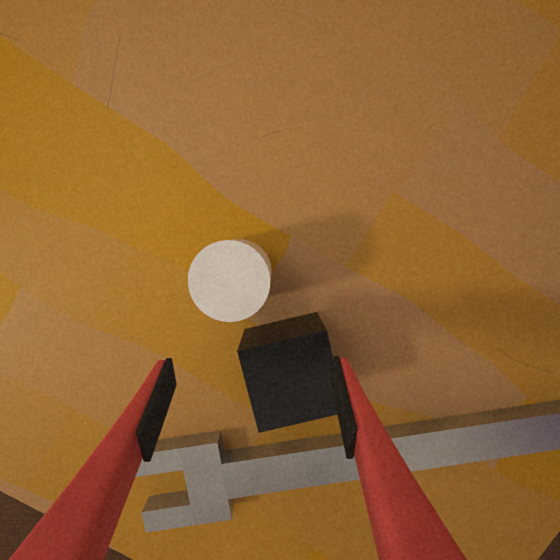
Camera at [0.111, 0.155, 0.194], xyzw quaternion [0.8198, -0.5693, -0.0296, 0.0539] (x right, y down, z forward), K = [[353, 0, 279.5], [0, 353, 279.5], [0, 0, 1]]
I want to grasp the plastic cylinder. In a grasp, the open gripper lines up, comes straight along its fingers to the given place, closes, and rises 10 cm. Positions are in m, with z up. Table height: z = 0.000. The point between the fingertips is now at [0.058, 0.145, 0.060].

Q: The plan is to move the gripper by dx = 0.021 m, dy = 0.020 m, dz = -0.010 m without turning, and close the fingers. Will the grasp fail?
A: Yes.

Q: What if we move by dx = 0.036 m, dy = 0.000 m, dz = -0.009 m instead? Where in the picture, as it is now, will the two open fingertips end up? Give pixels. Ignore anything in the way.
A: [209, 282] and [361, 281]

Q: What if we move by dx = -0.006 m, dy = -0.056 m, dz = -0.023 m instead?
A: [299, 403] and [431, 401]

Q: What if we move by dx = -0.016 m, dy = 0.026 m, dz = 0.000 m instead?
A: [99, 384] and [256, 382]

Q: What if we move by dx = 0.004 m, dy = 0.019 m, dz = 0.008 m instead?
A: [122, 353] and [290, 351]
